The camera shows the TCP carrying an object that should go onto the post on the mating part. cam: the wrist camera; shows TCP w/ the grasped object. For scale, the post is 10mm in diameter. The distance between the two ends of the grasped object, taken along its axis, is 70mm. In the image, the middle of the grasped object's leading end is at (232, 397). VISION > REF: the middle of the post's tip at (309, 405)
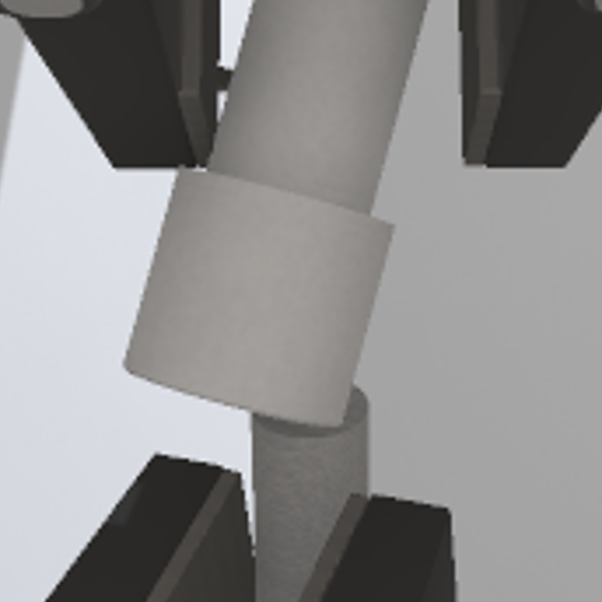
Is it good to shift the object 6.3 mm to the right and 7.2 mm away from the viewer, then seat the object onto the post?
No. Swing the object's rear end 17° to the left and 27° toward the viewer, pivoting on its leading end. Then make that move, and push it straight on.

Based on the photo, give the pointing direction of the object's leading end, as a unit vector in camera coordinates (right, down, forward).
[-0.26, 0.96, -0.08]

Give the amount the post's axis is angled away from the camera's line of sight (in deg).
58°

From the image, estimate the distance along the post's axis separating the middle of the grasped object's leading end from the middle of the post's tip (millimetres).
5.5 mm

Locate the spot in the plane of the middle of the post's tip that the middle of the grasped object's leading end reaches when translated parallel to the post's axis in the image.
(234, 456)

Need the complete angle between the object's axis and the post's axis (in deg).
32°
